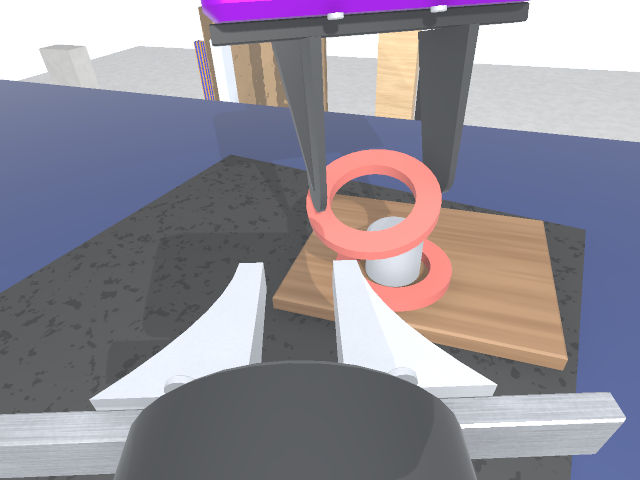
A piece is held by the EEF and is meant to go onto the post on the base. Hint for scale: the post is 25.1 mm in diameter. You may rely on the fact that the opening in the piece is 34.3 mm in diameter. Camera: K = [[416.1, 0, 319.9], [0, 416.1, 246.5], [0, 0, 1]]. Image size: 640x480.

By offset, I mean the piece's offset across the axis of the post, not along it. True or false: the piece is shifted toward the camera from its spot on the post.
True

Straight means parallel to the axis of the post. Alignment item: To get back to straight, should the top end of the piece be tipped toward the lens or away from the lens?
The top end should be tipped 20.2° away from the lens.

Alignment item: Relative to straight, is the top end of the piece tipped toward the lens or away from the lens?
The top end is tipped 20.2° toward the lens.

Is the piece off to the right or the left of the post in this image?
The left

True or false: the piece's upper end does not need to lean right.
false

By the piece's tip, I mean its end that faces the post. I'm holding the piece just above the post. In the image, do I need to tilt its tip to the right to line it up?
No
